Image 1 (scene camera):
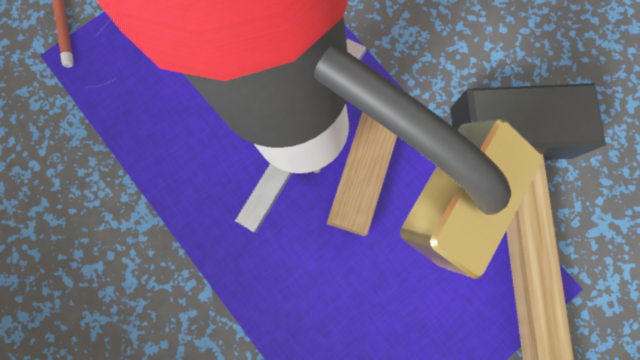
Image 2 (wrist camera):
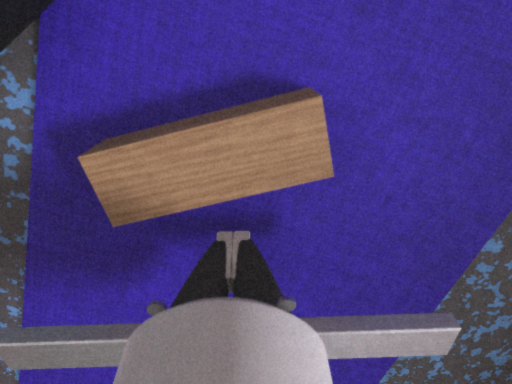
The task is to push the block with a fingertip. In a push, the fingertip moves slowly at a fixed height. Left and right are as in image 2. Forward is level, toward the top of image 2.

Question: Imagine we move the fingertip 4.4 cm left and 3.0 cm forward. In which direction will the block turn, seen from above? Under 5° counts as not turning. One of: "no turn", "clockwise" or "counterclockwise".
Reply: clockwise

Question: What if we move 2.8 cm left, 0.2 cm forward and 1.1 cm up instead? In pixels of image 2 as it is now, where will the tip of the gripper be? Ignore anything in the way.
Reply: (161, 251)
